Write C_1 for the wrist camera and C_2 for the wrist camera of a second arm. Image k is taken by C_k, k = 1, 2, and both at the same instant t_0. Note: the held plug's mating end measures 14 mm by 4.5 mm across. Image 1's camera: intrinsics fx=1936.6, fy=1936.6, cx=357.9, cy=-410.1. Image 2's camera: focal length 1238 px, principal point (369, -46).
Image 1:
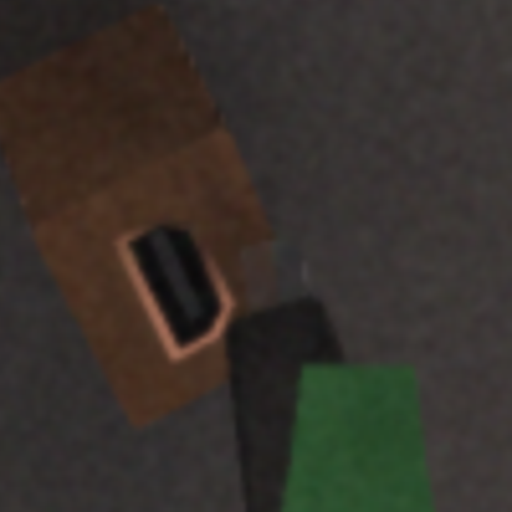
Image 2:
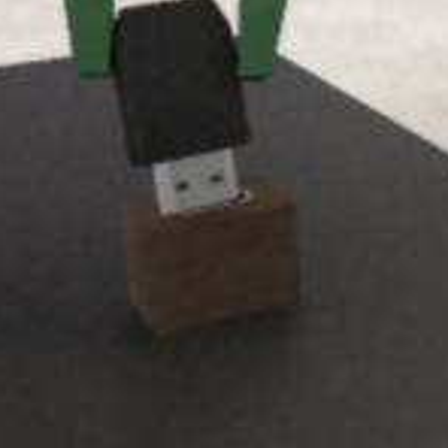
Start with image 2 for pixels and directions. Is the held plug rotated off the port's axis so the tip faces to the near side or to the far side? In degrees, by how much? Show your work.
If it were straight, the held plug would be seen about 70° from end-on
It's seen about 83° from end-on
Its rear end leans 83 - 70 = 13° to the far side, so its tip points to the near side
Final answer: 13 degrees to the near side
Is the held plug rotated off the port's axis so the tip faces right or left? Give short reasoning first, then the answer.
Tip at (199, 206)
30 mm back along its center line: (170, 34)
If it were straight, that would be at (187, 36)
The difference has a component of 17.5 px left
At about 5.92 px/mm, that's 17.5 / 5.92 = 3.0 mm
Its rear end leans asin(3.0 / 30) = 6° that way, so its tip points right
Final answer: right
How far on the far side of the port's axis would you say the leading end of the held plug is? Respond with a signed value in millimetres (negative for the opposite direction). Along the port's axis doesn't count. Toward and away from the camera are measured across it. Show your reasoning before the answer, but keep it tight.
Image 2: tip at (199, 206), port at (208, 203)
Image 1: tip at (287, 289), port at (179, 283)
Let g be the gap along the axis, d the offset away from image 2's camera, and s the offset to the right in image 2
s ≈ -1.5 mm
In image 2 it looks -0.5 mm out along the axis: 0.94 g + 0.34 d = -0.5
In image 1 it looks 8.1 mm across the axis (right is positive): -0.96 d + 0.27 s = 8.1
Solving: g = 2.7 mm, d = -8.9 mm
Final answer: -8.9
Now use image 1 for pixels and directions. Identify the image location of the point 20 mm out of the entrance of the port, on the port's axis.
(260, 464)
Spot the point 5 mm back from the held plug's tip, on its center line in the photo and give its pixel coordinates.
(295, 337)
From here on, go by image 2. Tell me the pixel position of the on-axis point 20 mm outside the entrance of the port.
(200, 95)
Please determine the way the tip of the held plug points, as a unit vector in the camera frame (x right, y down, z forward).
[0.18, 0.98, -0.05]
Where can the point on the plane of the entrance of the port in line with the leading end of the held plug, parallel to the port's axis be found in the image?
(201, 221)
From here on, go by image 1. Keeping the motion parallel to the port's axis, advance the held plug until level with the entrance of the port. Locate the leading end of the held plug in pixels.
(276, 267)
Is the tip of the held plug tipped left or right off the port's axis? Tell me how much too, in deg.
14 degrees right
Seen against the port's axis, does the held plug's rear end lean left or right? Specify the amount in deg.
14 degrees left
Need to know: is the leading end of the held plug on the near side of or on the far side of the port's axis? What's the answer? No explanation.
far side
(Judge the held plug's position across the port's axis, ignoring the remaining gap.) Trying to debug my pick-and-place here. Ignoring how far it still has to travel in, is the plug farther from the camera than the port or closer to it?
Farther
